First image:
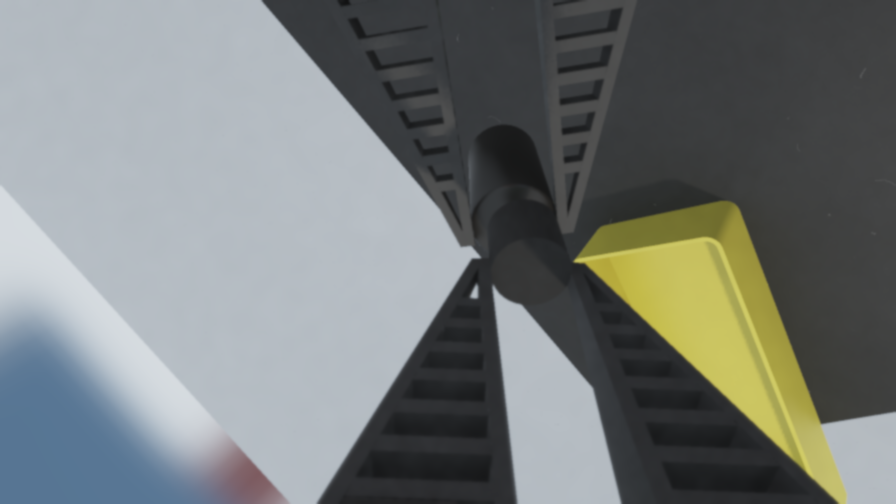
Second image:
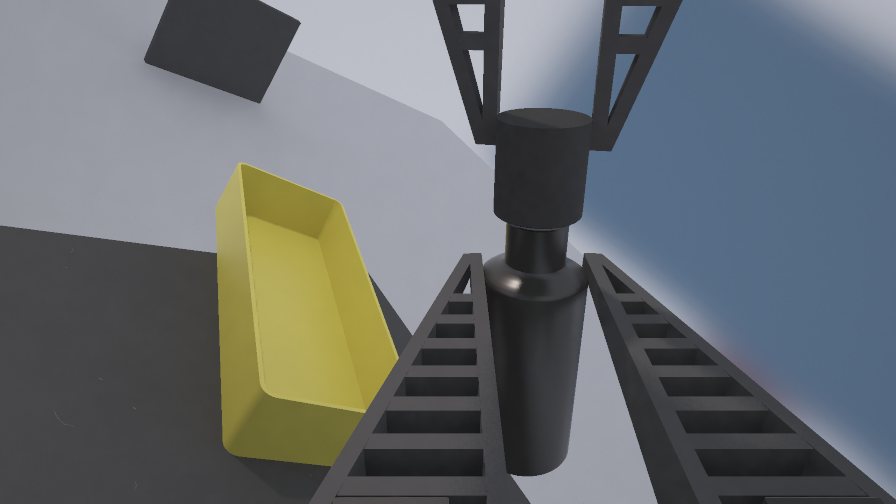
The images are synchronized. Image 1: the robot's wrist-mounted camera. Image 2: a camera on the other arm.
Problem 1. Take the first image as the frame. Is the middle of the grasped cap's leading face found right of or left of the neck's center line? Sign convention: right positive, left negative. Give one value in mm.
+2.2

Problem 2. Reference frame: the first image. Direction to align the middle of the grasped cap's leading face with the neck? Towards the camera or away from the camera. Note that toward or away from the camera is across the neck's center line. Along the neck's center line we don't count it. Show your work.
The first image: leading end at (522, 231), neck at (518, 247)
The second image: leading end at (537, 212), neck at (537, 218)
Let g be the gap along the axis, d the offset away from the first image's camera, and s the offset to the right in the first image
s ≈ 2.2 mm
In the first image it looks -4.5 mm out along the axis: 0.51 g + 0.86 d - 0.01 s = -4.5
In the second image it looks 1.6 mm out along the axis: 0.93 g + 0.36 d - 0.08 s = 1.6
Solving: g = 5.1 mm, d = -8.2 mm
Answer: away
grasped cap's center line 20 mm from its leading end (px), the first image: (530, 266)
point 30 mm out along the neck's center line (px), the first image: (528, 303)
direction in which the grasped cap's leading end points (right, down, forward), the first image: [0.01, -0.51, 0.86]
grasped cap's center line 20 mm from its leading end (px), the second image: (543, 130)
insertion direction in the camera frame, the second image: [0.00, 0.90, 0.43]
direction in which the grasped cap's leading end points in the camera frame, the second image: [0.00, 0.90, 0.43]
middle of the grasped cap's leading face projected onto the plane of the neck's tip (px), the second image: (535, 231)
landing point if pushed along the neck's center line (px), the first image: (521, 223)
